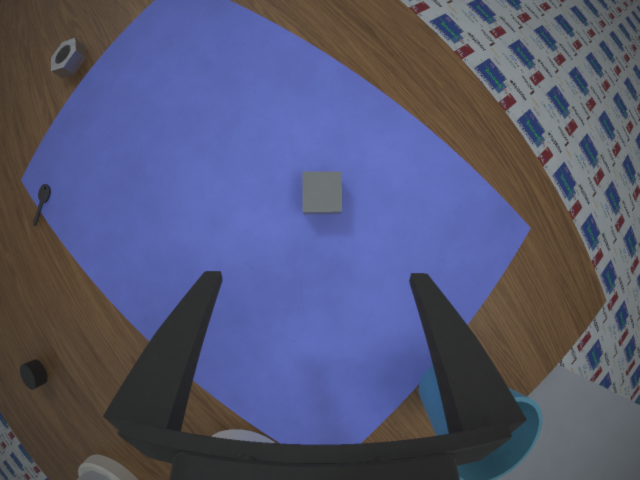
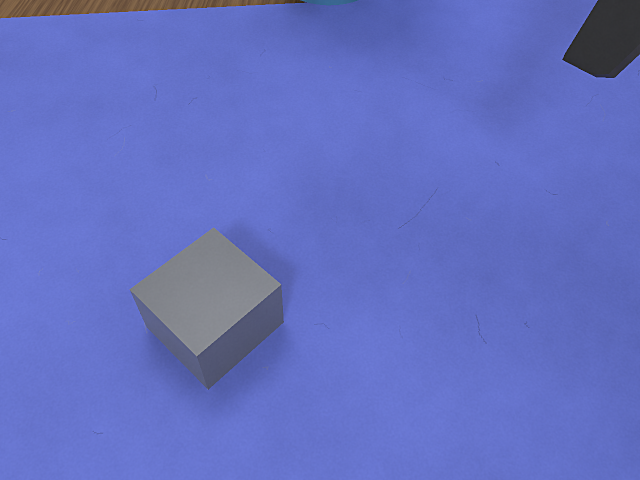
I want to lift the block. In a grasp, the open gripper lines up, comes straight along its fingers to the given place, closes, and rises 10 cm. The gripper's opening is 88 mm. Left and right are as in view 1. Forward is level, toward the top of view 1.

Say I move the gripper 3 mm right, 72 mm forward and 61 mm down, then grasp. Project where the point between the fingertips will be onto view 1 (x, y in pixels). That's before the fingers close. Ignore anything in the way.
(321, 158)

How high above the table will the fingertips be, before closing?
28 mm

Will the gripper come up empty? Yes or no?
Yes

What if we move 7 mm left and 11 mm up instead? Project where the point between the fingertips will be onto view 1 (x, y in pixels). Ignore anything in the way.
(299, 279)

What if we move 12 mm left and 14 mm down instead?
(291, 273)

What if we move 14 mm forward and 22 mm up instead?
(315, 246)

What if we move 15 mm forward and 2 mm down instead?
(315, 244)

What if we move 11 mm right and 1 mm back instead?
(341, 280)

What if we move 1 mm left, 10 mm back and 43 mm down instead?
(314, 285)

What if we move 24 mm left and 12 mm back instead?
(264, 303)

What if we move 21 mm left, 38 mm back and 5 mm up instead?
(269, 359)
